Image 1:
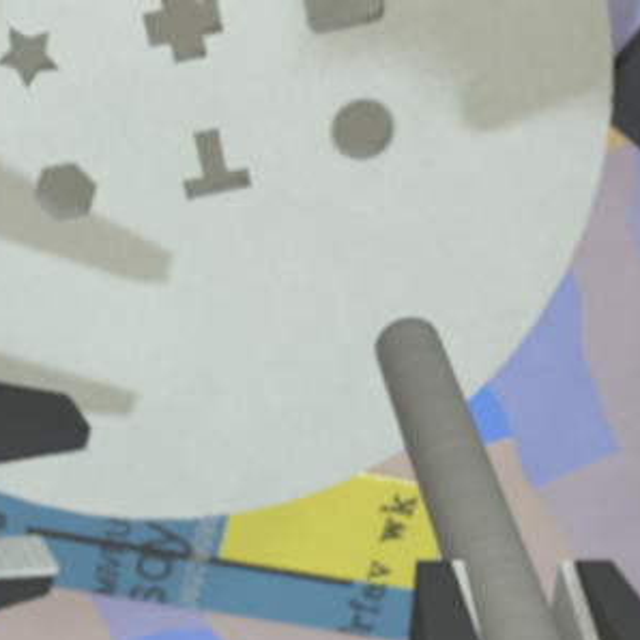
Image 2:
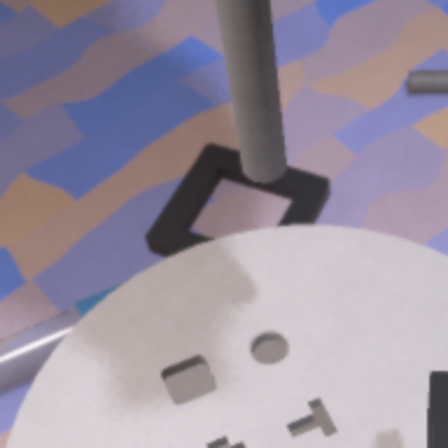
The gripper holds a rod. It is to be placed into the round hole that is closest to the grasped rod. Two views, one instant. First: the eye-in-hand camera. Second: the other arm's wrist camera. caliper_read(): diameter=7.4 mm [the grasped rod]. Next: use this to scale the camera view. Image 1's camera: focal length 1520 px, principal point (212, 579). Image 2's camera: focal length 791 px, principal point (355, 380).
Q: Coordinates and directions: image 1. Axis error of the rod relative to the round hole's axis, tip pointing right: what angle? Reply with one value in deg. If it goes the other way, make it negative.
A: -3
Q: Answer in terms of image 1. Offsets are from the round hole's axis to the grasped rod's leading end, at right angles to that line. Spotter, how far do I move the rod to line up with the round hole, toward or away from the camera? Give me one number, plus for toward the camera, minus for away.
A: +3.8 mm
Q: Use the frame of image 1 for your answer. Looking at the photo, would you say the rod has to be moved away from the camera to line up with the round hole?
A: No
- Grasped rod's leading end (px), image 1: (407, 346)
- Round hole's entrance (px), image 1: (363, 131)
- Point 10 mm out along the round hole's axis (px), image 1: (369, 158)
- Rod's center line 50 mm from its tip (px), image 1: (508, 622)
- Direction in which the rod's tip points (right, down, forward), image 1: [-0.07, -0.59, 0.80]
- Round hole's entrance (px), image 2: (270, 346)
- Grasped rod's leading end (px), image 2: (265, 166)
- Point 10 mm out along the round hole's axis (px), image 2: (266, 322)
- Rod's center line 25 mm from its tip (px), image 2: (246, 31)
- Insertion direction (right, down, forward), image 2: [-0.01, 0.48, 0.88]
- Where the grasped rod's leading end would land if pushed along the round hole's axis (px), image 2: (287, 343)
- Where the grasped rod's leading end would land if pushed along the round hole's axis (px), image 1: (361, 159)
